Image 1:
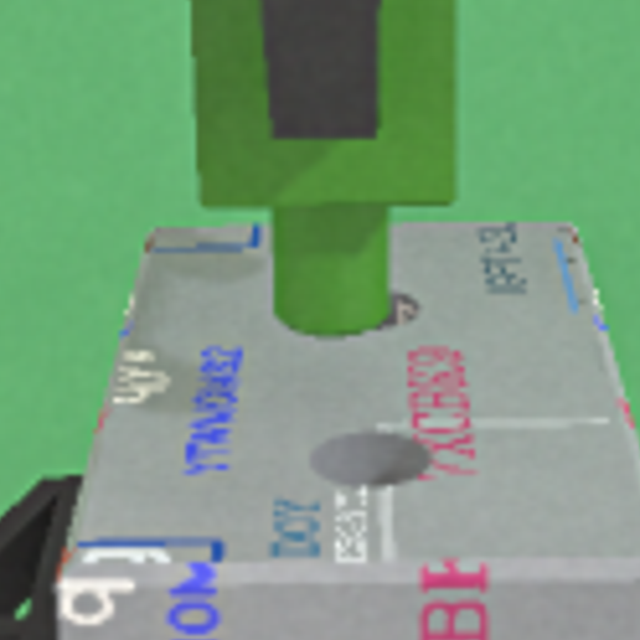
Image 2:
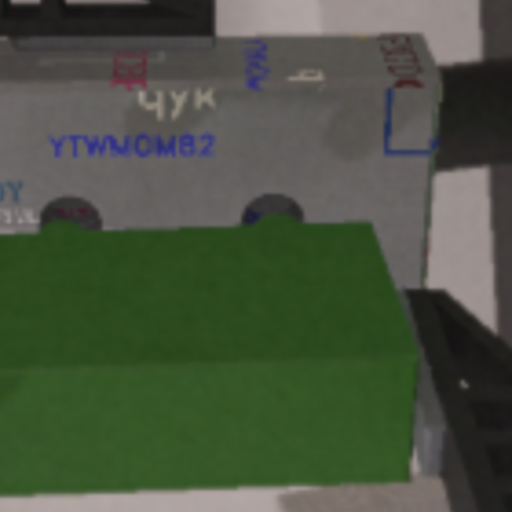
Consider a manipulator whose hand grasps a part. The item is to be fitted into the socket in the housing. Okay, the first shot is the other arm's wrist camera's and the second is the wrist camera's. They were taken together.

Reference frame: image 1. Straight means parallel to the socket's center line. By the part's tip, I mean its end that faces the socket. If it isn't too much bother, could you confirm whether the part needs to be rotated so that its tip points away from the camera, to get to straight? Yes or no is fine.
Yes
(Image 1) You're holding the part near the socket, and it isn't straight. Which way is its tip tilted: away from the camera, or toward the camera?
toward
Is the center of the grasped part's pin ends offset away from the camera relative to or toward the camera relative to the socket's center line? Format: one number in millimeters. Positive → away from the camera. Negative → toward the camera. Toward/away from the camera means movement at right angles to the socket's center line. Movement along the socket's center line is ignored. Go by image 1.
0.0
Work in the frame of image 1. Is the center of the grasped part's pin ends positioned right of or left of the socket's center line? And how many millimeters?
2.3 mm left
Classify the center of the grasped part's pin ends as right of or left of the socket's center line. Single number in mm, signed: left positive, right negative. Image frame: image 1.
2.3
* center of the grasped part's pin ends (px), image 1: (334, 257)
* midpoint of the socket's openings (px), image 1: (369, 377)
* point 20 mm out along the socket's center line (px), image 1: (365, 104)
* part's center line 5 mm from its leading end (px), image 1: (332, 186)
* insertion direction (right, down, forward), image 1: [0.02, 0.91, 0.42]
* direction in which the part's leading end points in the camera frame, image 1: [0.01, 0.93, 0.37]
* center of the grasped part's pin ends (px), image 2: (169, 241)
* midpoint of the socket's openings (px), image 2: (171, 223)
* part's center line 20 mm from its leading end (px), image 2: (177, 331)
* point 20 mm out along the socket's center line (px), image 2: (169, 305)
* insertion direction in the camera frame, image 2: [0.02, -0.45, 0.89]
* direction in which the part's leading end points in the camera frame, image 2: [-0.03, -0.45, 0.89]
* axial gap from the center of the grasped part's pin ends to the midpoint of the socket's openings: 9.2 mm
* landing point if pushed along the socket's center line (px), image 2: (170, 207)
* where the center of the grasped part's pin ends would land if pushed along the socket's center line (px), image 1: (336, 378)
